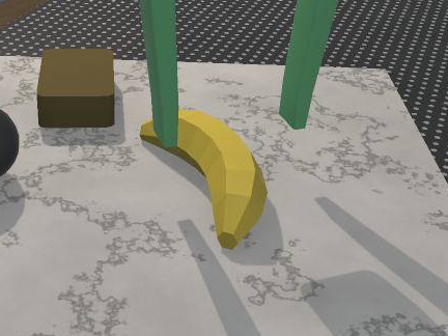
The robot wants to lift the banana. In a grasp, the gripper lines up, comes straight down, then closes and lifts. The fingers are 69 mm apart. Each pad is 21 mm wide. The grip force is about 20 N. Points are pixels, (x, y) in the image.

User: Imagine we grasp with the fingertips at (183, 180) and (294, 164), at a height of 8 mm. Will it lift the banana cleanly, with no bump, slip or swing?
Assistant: Yes.
